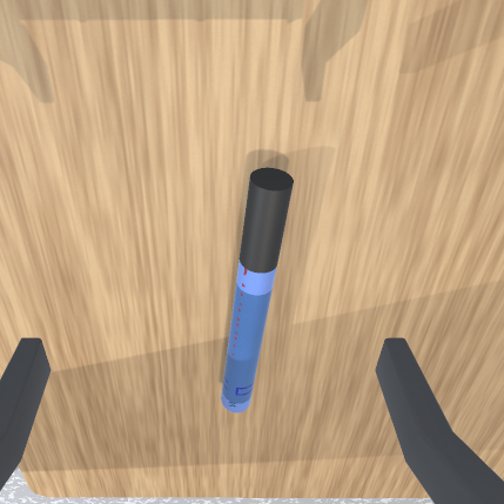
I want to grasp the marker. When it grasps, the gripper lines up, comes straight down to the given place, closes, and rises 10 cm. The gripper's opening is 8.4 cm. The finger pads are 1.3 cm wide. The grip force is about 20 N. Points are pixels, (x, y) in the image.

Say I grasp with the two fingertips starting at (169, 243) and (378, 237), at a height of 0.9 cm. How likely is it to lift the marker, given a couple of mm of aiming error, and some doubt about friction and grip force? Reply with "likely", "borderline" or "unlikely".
borderline
